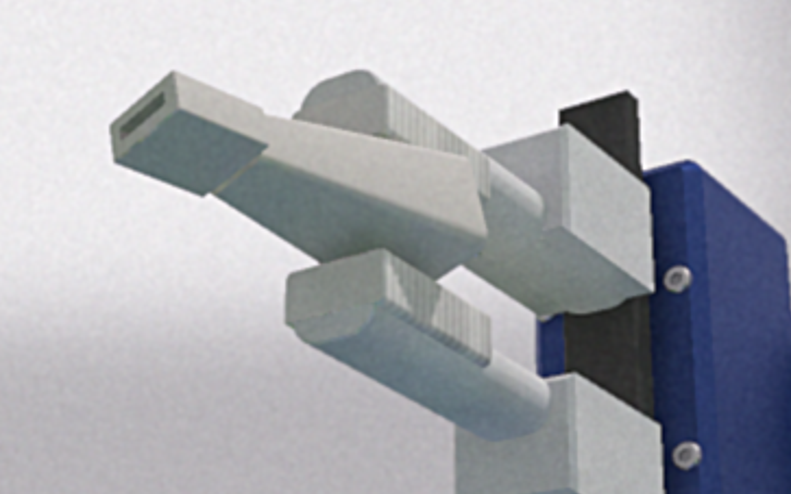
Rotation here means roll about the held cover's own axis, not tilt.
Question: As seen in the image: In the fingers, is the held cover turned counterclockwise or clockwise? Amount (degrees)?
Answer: counterclockwise, 13°
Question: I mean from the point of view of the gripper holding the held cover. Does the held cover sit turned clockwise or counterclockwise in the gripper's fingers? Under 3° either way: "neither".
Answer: clockwise
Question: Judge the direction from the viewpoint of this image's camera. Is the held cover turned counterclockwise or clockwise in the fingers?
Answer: counterclockwise
